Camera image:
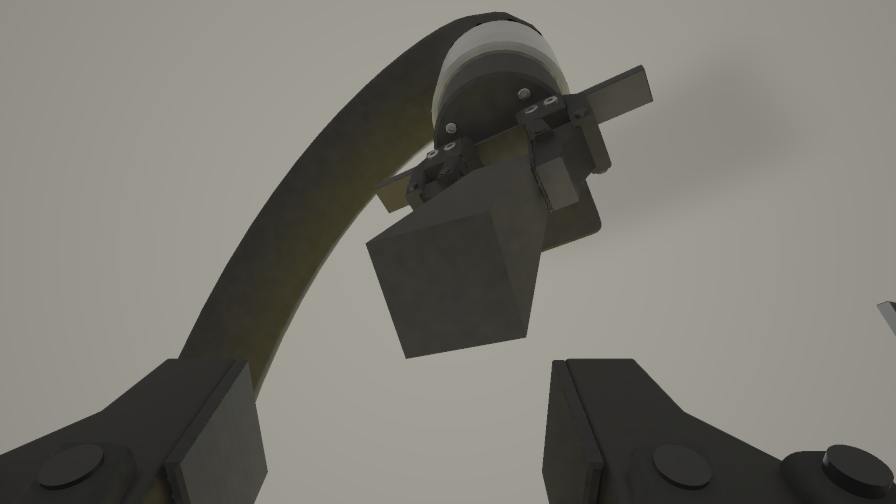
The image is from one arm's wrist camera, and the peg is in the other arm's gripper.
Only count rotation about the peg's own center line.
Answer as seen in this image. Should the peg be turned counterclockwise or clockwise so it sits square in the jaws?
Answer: counterclockwise
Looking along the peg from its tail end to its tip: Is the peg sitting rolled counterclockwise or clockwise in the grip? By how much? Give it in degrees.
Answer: 7 degrees counterclockwise
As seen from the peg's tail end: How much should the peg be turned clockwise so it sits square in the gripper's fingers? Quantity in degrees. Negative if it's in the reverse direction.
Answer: 7
